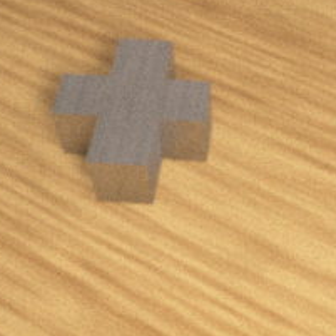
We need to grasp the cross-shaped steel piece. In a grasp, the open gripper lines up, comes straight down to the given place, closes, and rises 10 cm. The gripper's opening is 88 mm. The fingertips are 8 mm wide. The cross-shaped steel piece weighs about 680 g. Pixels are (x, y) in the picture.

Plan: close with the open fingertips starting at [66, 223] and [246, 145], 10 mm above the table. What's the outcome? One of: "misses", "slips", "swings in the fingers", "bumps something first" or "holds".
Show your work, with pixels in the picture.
Way in: clear.
The fingers overlap it by 18 mm from their tips.
They meet a corner or a slope.
That's too steep for friction to hold.
Answer: slips
